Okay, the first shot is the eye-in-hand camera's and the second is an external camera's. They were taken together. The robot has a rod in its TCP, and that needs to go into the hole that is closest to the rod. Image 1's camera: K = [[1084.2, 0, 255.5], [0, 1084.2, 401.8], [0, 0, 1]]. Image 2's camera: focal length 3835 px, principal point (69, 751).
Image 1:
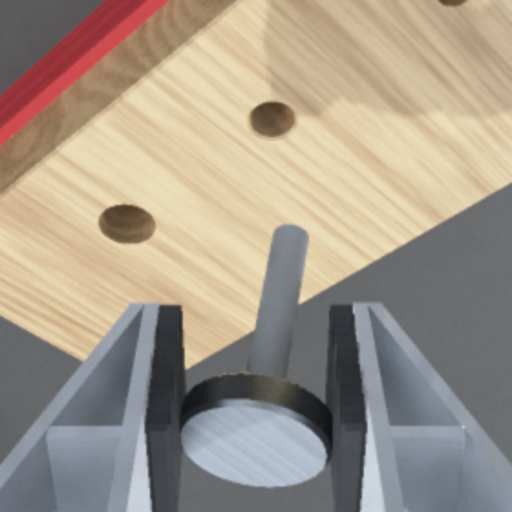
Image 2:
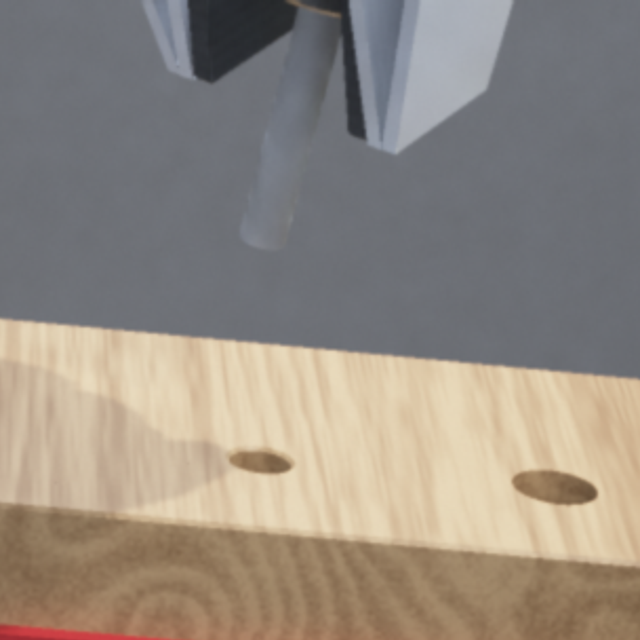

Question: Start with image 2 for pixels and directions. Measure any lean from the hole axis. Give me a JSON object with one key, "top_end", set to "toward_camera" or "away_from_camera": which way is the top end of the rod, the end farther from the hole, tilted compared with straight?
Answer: {"top_end": "toward_camera"}

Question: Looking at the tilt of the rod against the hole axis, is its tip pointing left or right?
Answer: Left

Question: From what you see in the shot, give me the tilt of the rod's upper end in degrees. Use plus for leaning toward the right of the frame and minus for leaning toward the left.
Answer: 7°
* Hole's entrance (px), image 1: (272, 121)
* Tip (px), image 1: (291, 237)
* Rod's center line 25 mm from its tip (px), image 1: (258, 417)
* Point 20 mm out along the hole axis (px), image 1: (273, 238)
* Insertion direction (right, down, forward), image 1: [0.00, -0.83, 0.56]
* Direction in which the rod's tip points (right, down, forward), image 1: [0.15, -0.82, 0.56]
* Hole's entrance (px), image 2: (260, 459)
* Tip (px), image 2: (262, 238)
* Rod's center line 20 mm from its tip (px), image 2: (316, 34)
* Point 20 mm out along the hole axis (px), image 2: (288, 256)
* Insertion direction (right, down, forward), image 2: [-0.10, 0.88, 0.46]
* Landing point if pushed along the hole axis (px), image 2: (233, 456)
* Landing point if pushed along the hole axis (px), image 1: (287, 111)

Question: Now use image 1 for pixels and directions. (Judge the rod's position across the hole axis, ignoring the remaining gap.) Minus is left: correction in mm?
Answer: -2 mm
